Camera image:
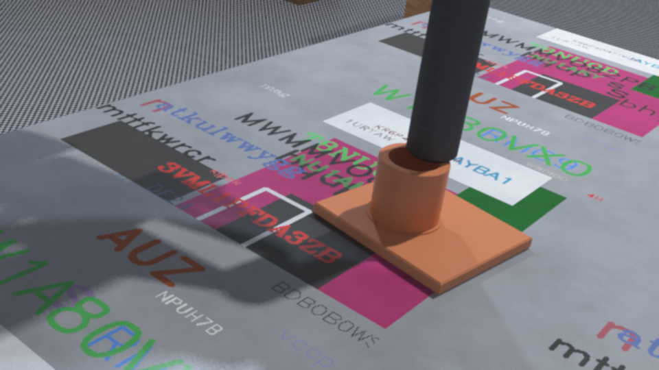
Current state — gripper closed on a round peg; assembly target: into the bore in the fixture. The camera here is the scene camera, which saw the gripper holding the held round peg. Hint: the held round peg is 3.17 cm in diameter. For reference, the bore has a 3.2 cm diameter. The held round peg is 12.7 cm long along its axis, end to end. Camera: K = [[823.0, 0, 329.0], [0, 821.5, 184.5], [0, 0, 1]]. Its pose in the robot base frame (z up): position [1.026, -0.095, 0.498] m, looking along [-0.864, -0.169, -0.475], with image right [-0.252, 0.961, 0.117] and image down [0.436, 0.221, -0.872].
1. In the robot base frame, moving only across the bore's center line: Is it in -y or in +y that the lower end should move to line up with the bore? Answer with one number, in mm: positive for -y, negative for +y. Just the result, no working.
+8.0

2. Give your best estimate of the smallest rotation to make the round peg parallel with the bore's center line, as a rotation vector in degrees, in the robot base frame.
[0, 0, 0]

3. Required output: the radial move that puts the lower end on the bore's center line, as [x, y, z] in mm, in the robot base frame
[13.1, -8.0, 0.0]

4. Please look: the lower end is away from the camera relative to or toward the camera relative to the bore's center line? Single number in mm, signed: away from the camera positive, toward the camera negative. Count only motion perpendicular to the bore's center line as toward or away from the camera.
+12.5

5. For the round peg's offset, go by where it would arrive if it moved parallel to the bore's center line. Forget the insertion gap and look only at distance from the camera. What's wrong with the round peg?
Too far from the camera.

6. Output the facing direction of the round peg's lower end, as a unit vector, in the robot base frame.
[0.00, 0.00, -1.00]

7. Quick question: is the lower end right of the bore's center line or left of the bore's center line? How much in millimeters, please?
right, 8.9 mm

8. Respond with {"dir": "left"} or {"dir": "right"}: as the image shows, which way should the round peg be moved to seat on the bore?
{"dir": "left"}
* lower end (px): [431, 152]
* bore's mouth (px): [414, 158]
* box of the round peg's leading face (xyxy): [408, 142, 453, 163]
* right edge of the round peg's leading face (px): [453, 156]
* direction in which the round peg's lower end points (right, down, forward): [-0.12, 0.87, 0.47]
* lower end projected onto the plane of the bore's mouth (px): [431, 152]
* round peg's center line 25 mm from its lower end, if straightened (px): [438, 115]
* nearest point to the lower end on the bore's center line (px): [414, 158]
